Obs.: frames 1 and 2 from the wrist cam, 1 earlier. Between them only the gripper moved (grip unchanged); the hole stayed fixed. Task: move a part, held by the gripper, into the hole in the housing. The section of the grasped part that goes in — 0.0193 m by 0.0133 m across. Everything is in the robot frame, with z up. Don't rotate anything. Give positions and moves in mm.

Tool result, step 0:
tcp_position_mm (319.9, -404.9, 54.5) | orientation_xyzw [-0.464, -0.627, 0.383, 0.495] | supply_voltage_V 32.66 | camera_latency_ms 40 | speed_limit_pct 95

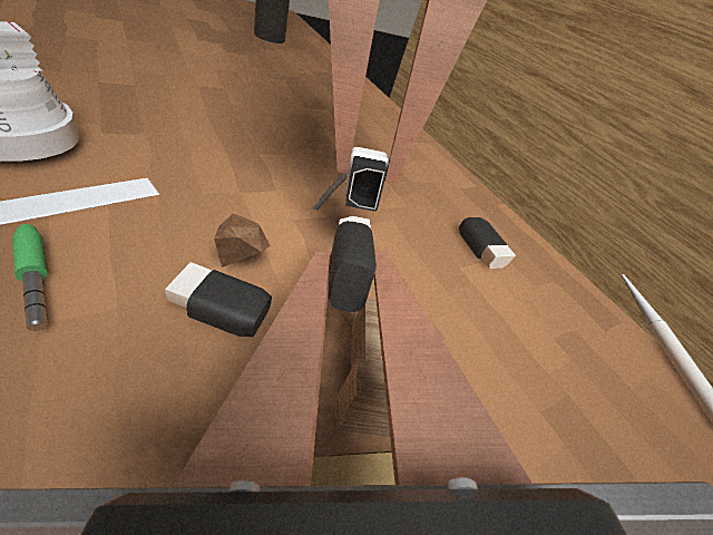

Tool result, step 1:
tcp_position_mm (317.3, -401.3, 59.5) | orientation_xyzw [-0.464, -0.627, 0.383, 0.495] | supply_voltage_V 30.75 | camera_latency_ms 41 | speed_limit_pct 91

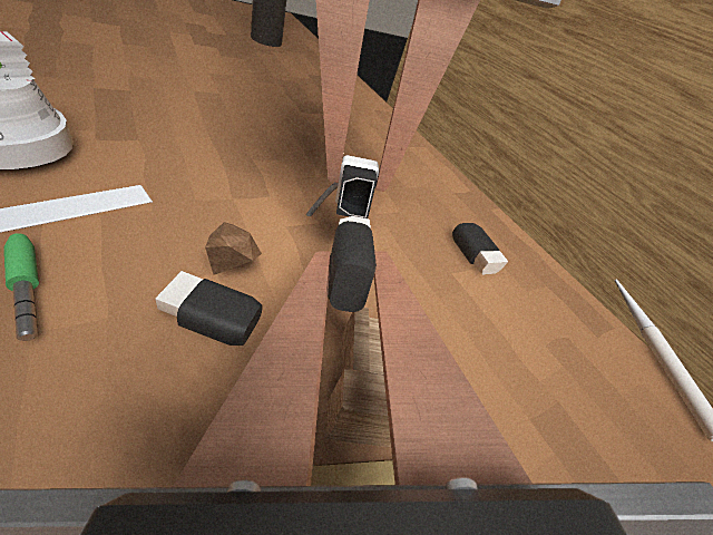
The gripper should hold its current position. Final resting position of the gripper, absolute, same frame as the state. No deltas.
(317.3, -401.3, 59.5)
